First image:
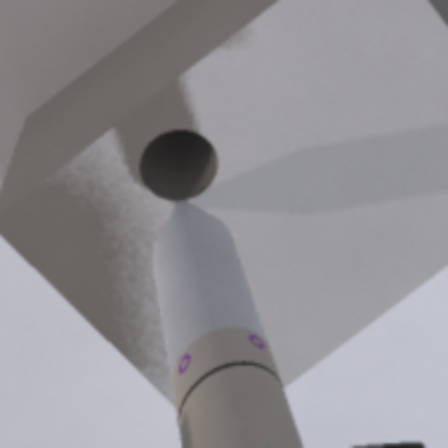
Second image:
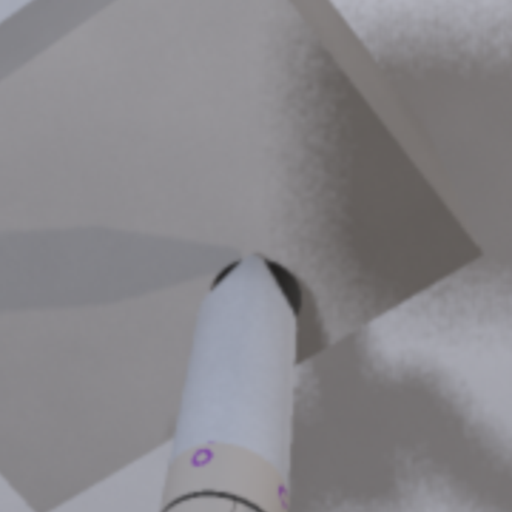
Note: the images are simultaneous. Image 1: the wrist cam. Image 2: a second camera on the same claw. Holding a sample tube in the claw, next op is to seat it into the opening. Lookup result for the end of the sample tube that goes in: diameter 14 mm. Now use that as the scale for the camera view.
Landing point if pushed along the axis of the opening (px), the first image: (182, 202)
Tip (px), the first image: (182, 209)
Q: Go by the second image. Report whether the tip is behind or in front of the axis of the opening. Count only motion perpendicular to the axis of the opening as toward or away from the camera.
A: In front
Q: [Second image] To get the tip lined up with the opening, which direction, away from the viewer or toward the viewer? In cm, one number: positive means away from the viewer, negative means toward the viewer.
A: +0.77
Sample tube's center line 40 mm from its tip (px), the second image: (225, 496)
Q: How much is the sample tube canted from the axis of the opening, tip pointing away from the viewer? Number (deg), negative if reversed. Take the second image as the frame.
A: -1.4
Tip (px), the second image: (254, 264)
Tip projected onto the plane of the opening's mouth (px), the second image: (253, 256)
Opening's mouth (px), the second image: (255, 298)
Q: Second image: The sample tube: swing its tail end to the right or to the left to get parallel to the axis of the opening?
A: Right
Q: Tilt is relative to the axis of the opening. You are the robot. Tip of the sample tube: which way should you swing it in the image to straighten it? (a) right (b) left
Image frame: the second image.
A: b
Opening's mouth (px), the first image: (179, 165)
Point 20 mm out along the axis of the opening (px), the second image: (261, 396)
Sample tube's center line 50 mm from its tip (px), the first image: (239, 439)
